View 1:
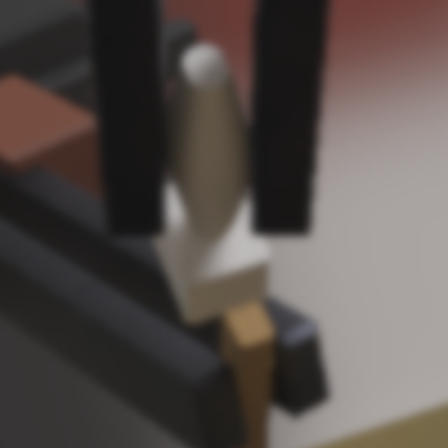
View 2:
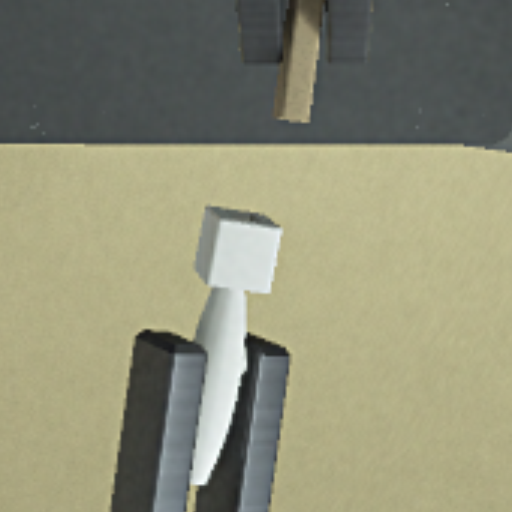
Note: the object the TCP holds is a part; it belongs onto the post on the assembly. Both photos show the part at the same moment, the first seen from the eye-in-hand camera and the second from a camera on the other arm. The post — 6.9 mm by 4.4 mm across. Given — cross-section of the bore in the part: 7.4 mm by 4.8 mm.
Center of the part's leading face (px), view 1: (210,266)
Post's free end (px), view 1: (247,317)
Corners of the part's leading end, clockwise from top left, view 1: (151,234), (232,208), (270,299), (188,326)
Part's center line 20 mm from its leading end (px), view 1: (208,177)
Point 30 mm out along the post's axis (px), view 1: (250,172)
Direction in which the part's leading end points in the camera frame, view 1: [0.00, 0.44, 0.90]
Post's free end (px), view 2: (289,120)
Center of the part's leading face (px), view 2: (242,216)
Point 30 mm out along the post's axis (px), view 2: (262,317)
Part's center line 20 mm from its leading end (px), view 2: (218,345)
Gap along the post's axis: 15 mm
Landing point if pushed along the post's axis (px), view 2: (256,115)
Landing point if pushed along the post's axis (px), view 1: (210,335)
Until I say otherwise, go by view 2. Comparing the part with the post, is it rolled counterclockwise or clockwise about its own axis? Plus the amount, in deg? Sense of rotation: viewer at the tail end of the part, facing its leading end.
1° clockwise
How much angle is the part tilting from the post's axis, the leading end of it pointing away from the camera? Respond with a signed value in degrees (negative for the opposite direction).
-4
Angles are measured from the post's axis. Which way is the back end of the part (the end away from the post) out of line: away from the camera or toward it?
Away from the camera
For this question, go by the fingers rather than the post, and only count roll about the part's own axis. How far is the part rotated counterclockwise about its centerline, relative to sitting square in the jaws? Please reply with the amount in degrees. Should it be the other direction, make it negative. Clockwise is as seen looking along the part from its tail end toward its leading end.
20
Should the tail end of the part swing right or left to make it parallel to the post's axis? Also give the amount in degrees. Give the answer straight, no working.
3° right
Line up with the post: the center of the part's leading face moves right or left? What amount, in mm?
5 mm right
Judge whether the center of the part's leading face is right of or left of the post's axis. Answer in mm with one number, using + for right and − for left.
-5
